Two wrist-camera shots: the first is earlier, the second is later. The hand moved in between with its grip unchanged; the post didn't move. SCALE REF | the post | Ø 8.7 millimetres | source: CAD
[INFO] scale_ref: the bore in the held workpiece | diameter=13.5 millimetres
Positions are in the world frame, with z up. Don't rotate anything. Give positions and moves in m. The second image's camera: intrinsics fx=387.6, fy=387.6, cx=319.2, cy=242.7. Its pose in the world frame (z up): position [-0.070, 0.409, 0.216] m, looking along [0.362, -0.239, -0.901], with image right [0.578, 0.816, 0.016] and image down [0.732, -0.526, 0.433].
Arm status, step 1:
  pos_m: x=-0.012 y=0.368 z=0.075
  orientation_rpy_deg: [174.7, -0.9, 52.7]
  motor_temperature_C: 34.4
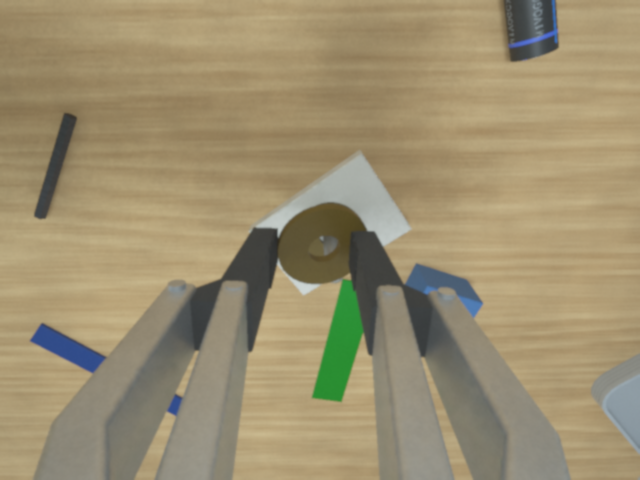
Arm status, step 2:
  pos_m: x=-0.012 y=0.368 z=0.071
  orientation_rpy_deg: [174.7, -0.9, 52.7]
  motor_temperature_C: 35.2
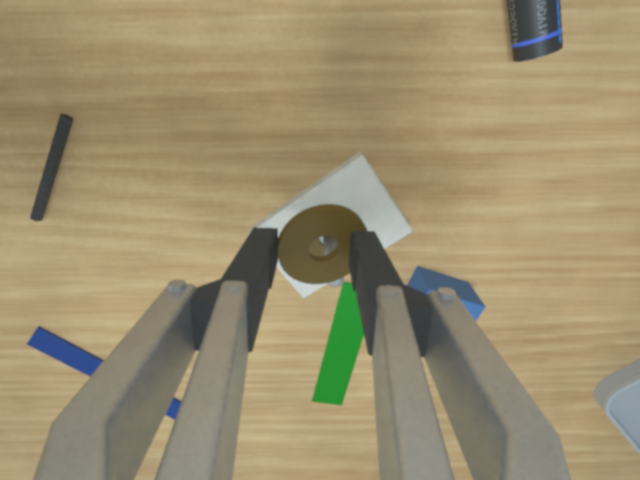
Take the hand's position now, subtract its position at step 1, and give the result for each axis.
x=0.000 y=0.000 z=-0.004
